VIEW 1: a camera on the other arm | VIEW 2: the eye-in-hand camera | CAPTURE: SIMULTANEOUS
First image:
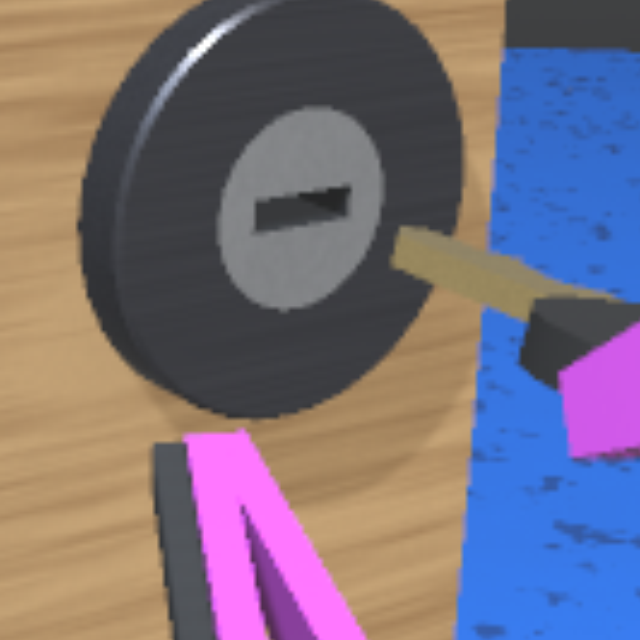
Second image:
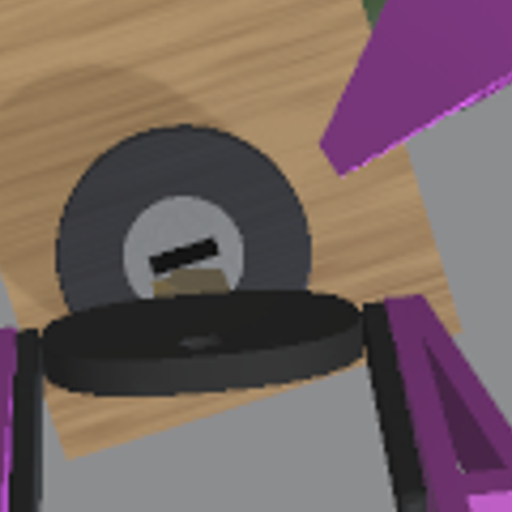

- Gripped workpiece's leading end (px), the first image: [410, 242]
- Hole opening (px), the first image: [302, 209]
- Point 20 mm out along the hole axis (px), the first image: [512, 294]
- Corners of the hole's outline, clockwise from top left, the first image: [254, 200], [350, 184], [348, 217], [253, 234]
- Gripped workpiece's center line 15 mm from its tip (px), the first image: [575, 310]
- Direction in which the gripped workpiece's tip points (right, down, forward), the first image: [-0.58, -0.25, 0.77]
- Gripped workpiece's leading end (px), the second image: [186, 277]
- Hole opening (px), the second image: [183, 256]
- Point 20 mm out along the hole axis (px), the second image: [184, 286]
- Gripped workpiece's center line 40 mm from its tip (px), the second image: [206, 359]
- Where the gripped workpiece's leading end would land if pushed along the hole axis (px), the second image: [185, 261]
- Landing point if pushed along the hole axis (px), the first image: [302, 199]
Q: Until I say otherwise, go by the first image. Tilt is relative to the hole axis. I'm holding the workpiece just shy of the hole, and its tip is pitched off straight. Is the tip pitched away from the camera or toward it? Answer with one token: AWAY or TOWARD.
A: AWAY
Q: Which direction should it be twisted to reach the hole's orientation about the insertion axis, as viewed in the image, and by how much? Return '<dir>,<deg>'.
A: counterclockwise,14
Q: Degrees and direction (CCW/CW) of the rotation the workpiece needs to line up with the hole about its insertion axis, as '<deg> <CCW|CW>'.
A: 14 CCW
